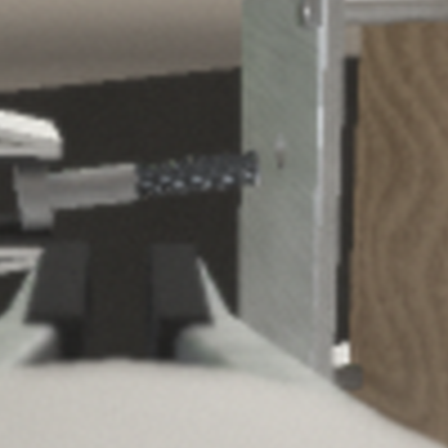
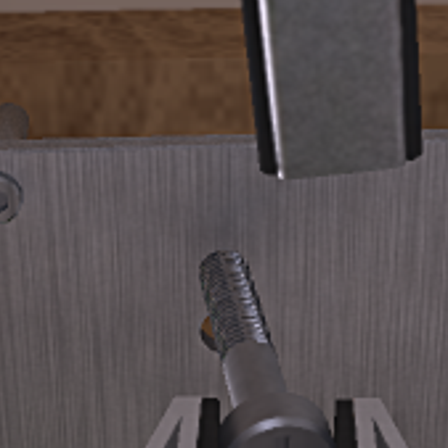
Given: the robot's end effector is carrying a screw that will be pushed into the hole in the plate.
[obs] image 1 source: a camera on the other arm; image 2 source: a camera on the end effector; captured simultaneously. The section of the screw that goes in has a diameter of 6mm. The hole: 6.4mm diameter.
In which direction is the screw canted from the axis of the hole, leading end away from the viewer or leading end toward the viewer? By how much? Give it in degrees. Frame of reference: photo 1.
5° toward
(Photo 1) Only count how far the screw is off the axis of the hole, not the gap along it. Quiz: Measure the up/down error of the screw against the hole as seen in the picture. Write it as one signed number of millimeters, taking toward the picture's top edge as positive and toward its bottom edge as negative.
-2 mm
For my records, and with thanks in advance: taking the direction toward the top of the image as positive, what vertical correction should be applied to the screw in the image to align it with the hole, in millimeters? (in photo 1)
+2 mm
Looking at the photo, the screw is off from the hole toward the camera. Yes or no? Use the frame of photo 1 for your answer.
Yes
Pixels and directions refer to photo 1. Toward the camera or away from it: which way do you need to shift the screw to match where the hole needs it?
Away
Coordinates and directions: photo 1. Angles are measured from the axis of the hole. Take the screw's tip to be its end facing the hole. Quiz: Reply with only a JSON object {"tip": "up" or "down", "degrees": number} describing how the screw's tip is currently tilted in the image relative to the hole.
{"tip": "up", "degrees": 4}
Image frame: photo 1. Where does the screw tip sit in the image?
(259, 167)
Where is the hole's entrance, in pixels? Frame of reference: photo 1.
(280, 151)
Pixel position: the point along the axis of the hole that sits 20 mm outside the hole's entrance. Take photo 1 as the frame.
(160, 156)
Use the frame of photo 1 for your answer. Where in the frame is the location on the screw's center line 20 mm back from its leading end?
(132, 182)
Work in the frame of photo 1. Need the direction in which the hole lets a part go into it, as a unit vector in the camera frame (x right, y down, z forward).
[0.99, -0.05, 0.10]
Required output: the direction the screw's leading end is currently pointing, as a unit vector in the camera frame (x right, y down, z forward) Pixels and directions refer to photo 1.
[0.99, -0.12, 0.01]
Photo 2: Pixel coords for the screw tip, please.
(223, 270)
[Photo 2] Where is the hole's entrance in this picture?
(226, 331)
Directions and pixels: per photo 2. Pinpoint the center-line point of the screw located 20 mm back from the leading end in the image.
(250, 365)
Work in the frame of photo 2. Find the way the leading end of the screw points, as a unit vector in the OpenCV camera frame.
[-0.18, -0.53, 0.83]
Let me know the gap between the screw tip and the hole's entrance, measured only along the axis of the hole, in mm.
6
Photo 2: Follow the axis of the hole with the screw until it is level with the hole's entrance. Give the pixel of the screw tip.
(220, 247)
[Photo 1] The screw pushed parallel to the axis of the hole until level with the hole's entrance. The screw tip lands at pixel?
(296, 165)
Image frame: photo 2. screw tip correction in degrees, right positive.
5
